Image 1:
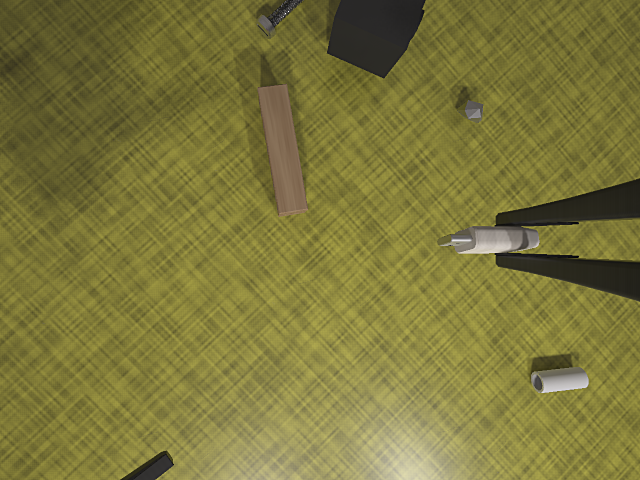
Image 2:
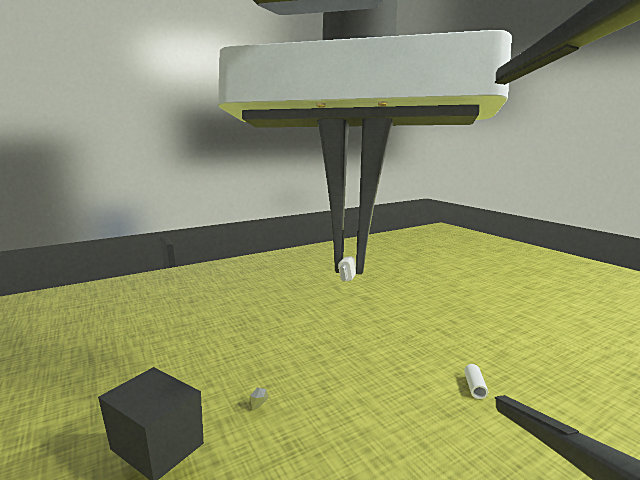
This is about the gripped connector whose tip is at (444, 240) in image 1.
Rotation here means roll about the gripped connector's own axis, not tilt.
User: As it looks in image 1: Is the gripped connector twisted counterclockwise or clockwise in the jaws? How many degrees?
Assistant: 11° counterclockwise
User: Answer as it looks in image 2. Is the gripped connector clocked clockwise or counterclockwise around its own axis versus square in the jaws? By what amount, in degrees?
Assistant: 11° counterclockwise
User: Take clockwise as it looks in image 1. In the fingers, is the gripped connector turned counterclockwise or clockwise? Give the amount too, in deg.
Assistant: 11° counterclockwise
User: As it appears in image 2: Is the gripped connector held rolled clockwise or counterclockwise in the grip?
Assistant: Counterclockwise
